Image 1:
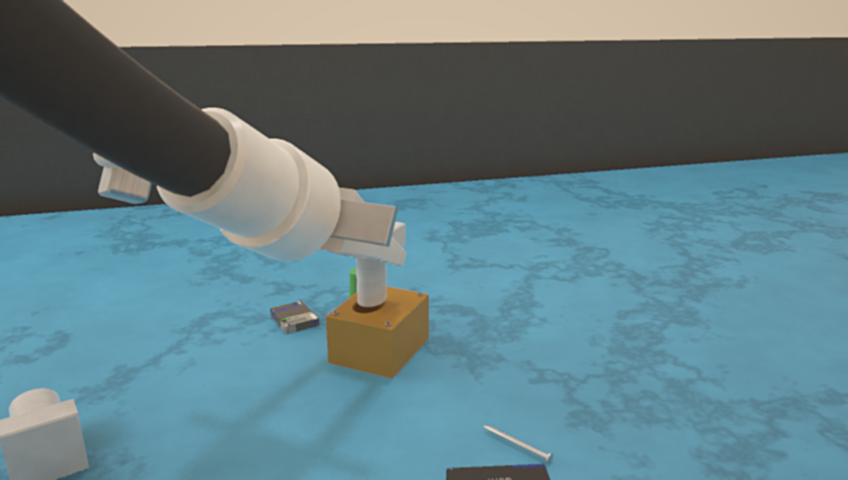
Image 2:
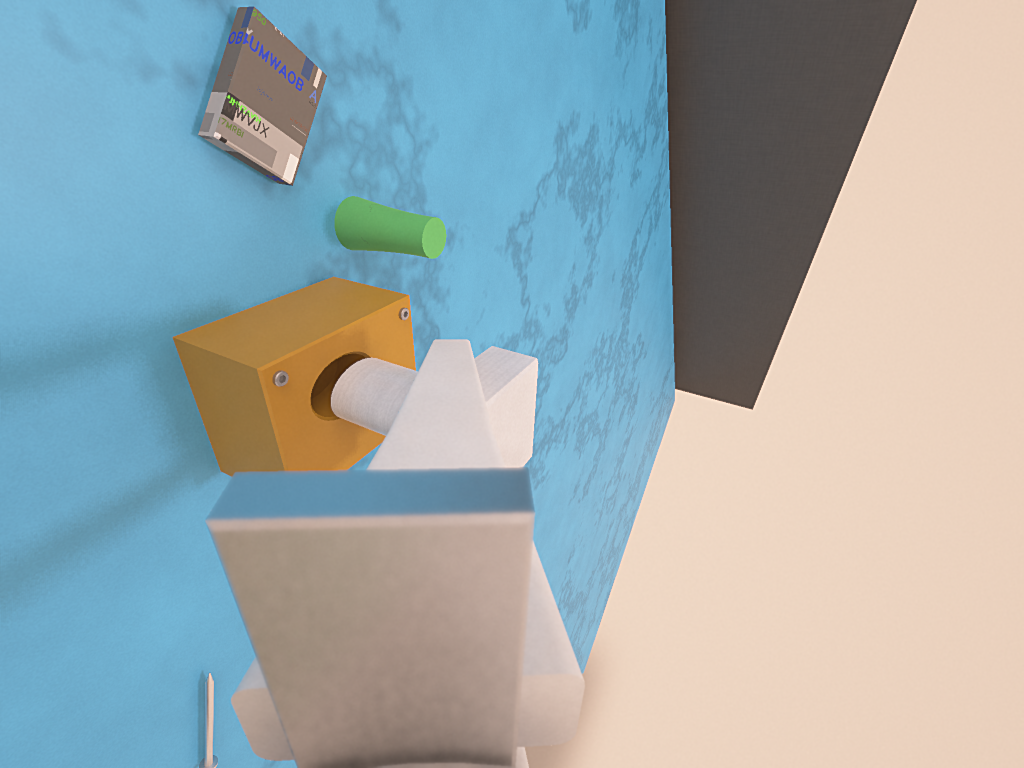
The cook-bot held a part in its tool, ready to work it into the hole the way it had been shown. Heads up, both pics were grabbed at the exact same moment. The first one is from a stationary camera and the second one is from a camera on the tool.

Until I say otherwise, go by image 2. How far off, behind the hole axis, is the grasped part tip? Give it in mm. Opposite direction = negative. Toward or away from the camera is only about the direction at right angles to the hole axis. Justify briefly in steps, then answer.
Image 2: tip at (360, 388), hole at (345, 385)
Image 1: tip at (372, 299), hole at (368, 305)
Let g be the gap along the axis, d the offset away from image 2's camera, and s the offset downward in image 2
s ≈ -1.1 mm
In image 2 it looks 5.2 mm out along the axis: 0.75 g + 0.66 d = 5.2
In image 1 it looks 3.2 mm across the axis (right is positive): 0.94 d + 0.34 s = 3.2
Solving: g = 3.6 mm, d = 3.8 mm
Answer: 3.8
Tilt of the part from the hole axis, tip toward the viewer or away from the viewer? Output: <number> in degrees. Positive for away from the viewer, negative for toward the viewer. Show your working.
If it were straight, the part would be seen about 51° from end-on
It's seen about 51° from end-on
Its tail end leans 51 - 51 = 0°
Answer: 0
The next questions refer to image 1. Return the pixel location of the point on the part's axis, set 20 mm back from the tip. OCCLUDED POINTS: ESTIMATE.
(371, 275)
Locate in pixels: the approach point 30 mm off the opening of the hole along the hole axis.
(367, 268)
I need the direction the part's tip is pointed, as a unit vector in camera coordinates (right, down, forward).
[0.00, 0.94, 0.34]
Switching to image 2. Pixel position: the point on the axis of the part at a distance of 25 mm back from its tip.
(418, 408)
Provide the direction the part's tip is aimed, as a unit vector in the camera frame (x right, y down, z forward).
[-0.88, -0.27, 0.40]
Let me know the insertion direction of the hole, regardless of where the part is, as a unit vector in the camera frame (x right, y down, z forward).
[-0.88, -0.27, 0.40]
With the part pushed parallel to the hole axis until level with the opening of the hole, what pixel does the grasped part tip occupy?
(353, 385)
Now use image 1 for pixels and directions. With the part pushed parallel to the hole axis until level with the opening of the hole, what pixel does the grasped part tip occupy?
(372, 303)
